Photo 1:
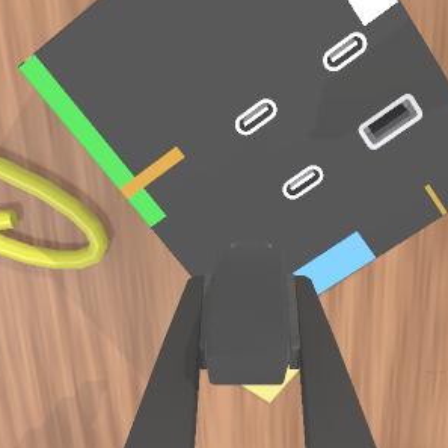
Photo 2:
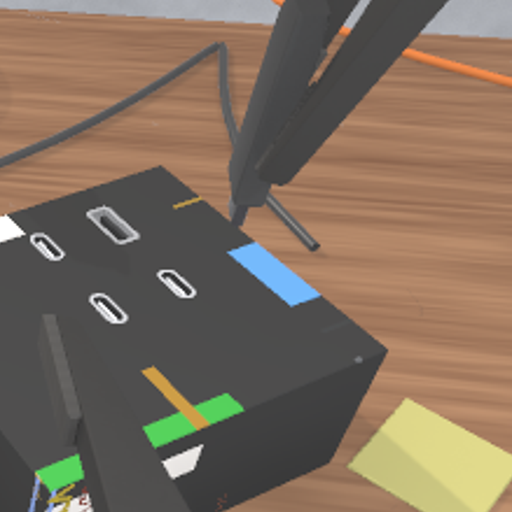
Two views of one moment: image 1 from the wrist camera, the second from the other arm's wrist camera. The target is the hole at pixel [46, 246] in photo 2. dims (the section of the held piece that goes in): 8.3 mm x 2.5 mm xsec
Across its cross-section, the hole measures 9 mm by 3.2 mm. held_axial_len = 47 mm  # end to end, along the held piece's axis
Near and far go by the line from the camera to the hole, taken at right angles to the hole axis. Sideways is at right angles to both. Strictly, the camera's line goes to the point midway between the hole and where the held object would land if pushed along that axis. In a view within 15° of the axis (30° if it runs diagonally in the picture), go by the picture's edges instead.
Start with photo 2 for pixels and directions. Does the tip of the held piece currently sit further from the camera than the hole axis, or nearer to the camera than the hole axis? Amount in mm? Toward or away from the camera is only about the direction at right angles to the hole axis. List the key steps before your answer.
Leading end at (235, 215), hole at (46, 246)
Gap along the axis ≈ 30.3 mm
Pushed straight in, it lands at (200, 322)
Its miss has a component of 41.1 px nearer to the camera
Scale that way ≈ 2.74 px/mm
Offset = 41.1 / 2.74 = 15.0 mm
=> nearer, 15.0 mm
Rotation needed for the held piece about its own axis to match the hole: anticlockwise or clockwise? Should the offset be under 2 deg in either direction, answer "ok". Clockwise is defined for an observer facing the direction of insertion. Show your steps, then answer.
Across its leading end, its midline runs from (228, 214) to (241, 215)
Matched to the hole, that would run from (230, 216) to (240, 213)
So it's rolled about 36° clockwise
=> anticlockwise
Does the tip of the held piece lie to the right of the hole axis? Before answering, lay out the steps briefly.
Leading end at (235, 215), hole at (46, 246)
Gap along the axis ≈ 30.3 mm
Pushed straight in, it lands at (200, 322)
Its miss has a component of 166.4 px to the right
Scale that way ≈ 4.42 px/mm
Offset = 166.4 / 4.42 = 37.6 mm
=> yes
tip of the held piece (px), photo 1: (251, 246)
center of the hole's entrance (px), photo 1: (344, 52)
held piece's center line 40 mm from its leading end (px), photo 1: (247, 345)
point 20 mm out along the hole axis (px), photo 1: (356, 65)
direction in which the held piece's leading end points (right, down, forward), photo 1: [0.03, -0.43, 0.90]
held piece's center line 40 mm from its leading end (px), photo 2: (296, 38)
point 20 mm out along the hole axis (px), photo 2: (58, 180)
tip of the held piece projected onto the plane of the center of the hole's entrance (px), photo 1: (251, 200)
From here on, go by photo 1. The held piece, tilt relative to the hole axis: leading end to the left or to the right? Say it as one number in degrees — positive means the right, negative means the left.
+1
